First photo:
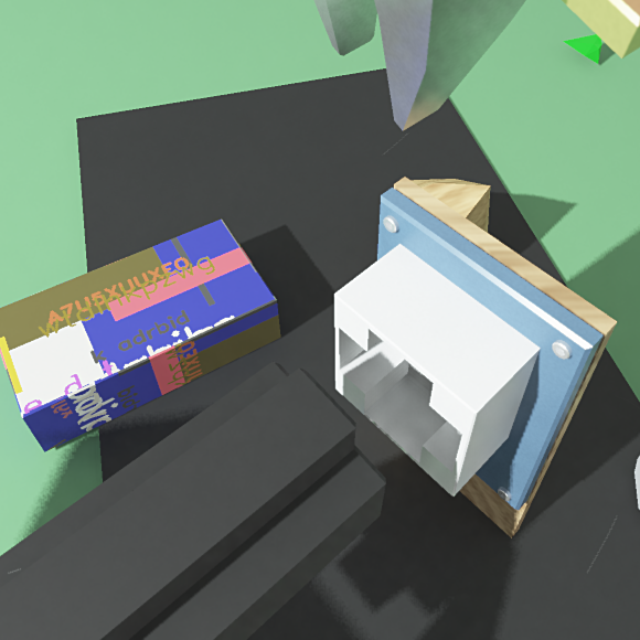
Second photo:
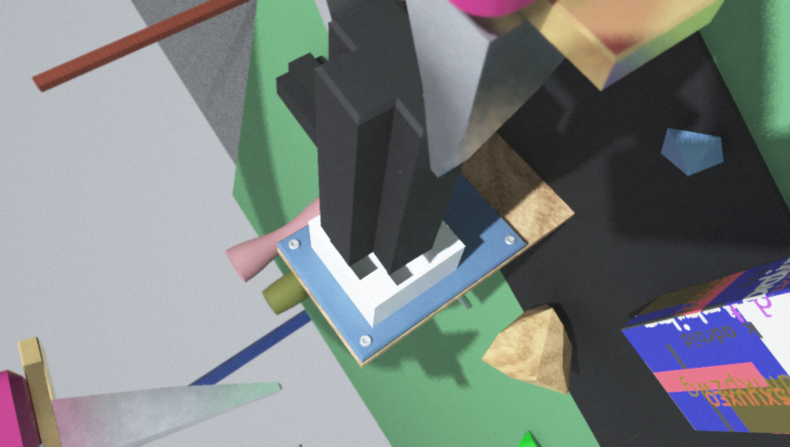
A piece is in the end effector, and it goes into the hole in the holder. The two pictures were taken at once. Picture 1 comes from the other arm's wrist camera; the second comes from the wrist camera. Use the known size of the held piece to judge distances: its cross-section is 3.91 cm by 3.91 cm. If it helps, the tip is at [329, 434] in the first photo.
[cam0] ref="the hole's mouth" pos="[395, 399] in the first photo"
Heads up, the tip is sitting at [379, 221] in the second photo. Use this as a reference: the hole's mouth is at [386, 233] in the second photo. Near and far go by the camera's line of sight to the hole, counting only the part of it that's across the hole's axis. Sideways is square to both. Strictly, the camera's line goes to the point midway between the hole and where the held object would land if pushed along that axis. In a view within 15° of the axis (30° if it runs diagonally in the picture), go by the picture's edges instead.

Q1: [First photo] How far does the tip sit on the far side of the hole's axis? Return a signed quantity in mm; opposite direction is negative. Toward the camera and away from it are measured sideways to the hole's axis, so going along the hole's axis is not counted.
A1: -5

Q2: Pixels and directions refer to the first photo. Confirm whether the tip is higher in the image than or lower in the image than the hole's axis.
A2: Higher

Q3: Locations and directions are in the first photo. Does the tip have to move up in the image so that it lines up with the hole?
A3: No

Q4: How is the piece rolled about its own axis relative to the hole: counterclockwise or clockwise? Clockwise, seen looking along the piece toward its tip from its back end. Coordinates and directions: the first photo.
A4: Clockwise

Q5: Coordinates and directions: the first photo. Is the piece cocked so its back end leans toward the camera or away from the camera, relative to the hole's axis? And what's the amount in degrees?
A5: Away, 1°
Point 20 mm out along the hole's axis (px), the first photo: [338, 451]
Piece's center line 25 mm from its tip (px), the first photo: [242, 505]
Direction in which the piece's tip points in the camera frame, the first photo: [0.73, -0.47, 0.49]
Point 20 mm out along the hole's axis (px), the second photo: [389, 208]
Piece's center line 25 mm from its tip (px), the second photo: [385, 188]
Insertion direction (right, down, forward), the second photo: [-0.07, 0.47, 0.88]
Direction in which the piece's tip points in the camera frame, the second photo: [-0.09, 0.43, 0.90]
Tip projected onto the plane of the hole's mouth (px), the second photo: [377, 245]
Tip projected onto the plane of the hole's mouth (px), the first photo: [389, 380]

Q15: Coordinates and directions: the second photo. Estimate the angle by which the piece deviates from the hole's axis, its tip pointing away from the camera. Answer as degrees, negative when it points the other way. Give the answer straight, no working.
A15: 2

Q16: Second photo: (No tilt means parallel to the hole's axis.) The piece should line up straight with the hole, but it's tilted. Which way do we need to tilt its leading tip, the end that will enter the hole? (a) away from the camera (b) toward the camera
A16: b

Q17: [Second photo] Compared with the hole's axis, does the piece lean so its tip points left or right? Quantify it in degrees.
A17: Left, 2°

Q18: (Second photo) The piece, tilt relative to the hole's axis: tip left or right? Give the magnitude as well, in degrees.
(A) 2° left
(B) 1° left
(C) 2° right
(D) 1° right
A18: A
